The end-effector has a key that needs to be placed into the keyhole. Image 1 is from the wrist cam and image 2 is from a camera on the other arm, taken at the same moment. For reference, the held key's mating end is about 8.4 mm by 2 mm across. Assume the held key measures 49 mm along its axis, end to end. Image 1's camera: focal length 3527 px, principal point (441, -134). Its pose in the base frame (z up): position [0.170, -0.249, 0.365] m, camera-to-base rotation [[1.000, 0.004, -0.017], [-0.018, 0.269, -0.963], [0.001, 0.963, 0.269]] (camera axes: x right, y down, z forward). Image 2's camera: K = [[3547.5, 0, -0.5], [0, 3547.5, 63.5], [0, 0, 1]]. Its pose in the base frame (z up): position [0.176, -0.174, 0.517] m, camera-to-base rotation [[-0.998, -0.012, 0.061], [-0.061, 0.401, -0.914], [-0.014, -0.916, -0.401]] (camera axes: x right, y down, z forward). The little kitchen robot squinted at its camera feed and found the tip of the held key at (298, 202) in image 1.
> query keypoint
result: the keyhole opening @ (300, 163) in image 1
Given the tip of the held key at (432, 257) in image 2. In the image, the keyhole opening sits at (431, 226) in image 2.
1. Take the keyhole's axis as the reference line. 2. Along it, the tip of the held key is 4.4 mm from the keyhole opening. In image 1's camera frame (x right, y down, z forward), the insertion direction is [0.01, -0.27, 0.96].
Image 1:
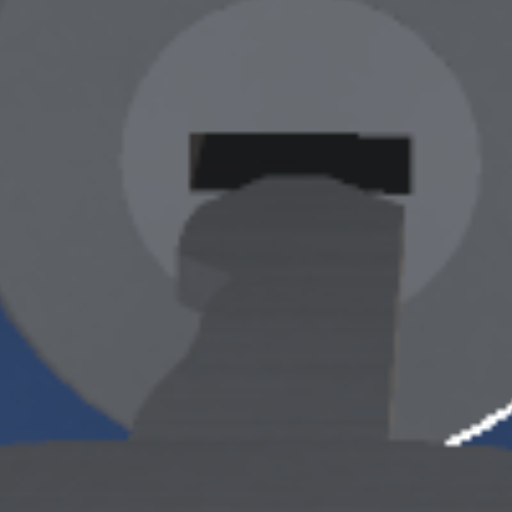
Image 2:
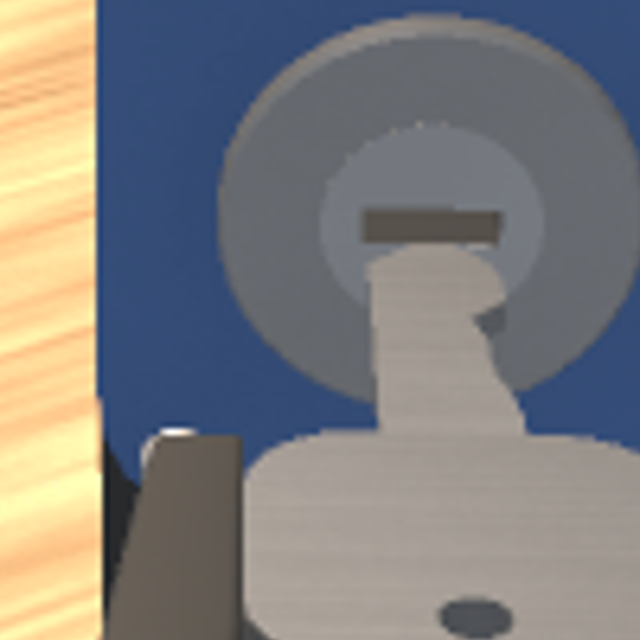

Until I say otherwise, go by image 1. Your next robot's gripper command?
It's lined up and straight, so slide it straight in.
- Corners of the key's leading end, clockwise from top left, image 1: (265, 177), (330, 177), (330, 226), (265, 226)
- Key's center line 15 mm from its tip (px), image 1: (274, 356)
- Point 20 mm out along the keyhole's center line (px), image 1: (270, 365)
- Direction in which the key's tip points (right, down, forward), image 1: [0.02, -0.27, 0.96]
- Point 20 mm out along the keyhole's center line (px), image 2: (447, 374)
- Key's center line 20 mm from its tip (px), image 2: (449, 412)
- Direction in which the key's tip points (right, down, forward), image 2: [0.06, -0.40, 0.91]
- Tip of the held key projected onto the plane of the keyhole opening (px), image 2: (429, 227)
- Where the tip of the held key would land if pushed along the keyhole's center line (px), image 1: (303, 162)
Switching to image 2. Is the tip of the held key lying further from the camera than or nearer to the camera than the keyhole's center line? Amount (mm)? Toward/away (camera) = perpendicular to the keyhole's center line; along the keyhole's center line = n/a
0 mm
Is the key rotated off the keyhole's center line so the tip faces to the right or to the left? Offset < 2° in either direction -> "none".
none
